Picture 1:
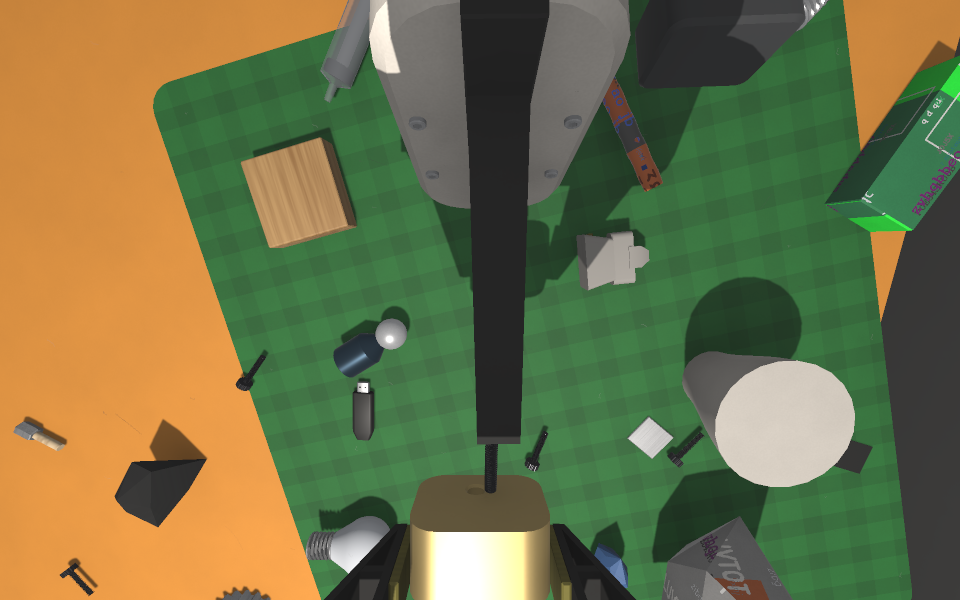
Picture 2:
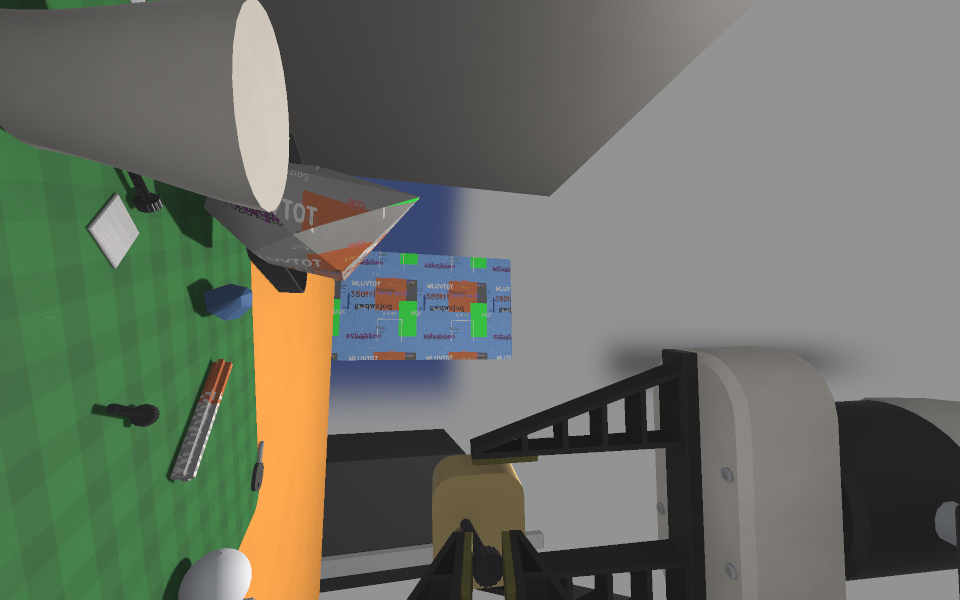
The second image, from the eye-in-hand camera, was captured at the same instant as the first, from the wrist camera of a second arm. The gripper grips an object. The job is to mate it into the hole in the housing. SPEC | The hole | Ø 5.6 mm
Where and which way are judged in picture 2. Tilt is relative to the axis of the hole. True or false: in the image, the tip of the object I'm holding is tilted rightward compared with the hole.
False
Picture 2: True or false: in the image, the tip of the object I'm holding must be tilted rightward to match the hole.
True
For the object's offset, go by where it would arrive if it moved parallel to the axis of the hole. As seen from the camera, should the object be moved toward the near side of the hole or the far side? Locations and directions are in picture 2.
far
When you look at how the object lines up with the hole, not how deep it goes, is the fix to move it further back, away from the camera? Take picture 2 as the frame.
Yes
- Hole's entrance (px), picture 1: (476, 489)
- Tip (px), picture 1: (490, 489)
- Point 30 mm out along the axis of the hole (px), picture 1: (476, 395)
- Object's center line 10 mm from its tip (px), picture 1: (491, 461)
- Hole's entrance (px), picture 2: (462, 536)
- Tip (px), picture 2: (465, 524)
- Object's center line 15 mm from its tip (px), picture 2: (477, 548)
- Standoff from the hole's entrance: 0.0005 m
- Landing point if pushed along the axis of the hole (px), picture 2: (465, 523)
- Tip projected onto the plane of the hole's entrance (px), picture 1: (490, 491)
